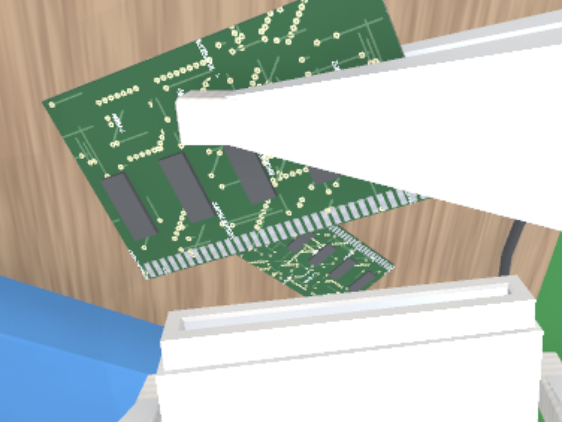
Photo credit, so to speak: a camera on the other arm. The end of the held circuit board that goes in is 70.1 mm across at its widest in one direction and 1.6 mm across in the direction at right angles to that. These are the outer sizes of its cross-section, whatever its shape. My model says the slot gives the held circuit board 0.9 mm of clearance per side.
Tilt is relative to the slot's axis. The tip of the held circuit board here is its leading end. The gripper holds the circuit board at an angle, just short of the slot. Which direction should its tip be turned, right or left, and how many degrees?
Left, 20 degrees

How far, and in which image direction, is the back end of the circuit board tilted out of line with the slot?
20° to the left

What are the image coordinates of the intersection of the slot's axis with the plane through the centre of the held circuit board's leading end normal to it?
(349, 228)

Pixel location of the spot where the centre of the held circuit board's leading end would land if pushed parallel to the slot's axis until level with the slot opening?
(296, 315)

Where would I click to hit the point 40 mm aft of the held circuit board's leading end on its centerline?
(203, 57)

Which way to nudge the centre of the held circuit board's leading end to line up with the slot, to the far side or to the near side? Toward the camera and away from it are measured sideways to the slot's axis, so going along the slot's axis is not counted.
far side

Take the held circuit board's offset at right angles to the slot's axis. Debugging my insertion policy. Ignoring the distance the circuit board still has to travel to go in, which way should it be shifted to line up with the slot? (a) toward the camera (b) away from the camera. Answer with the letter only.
b

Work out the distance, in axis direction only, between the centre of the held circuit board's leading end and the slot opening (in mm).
18.3 mm

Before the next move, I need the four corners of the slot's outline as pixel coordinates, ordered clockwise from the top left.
(183, 319), (507, 284), (513, 292), (181, 328)

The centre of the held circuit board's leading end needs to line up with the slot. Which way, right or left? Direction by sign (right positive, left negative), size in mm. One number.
12.1

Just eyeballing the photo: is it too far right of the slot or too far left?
It's too far left.

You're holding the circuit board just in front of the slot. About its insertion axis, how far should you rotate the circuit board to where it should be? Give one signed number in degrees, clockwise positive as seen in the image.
-17°

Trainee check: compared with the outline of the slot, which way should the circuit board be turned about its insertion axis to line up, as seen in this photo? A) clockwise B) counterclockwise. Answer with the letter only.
B

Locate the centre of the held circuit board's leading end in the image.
(291, 237)

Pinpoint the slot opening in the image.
(352, 305)
